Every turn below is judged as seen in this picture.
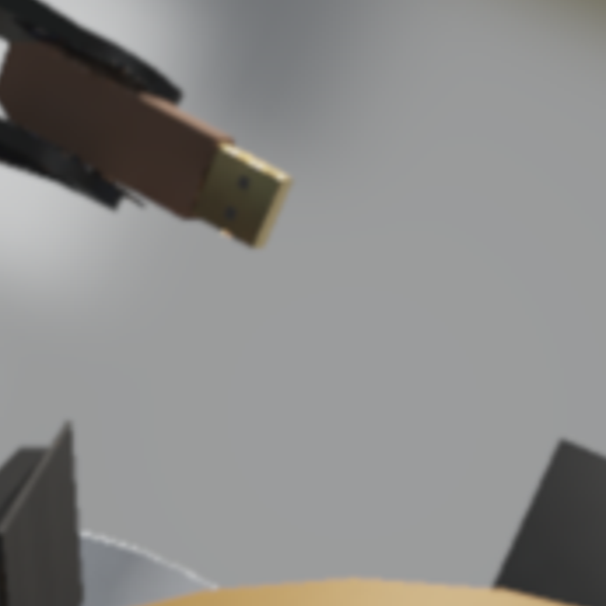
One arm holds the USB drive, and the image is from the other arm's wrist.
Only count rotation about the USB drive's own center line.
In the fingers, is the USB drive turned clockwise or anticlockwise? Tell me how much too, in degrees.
Anticlockwise, 18.5°
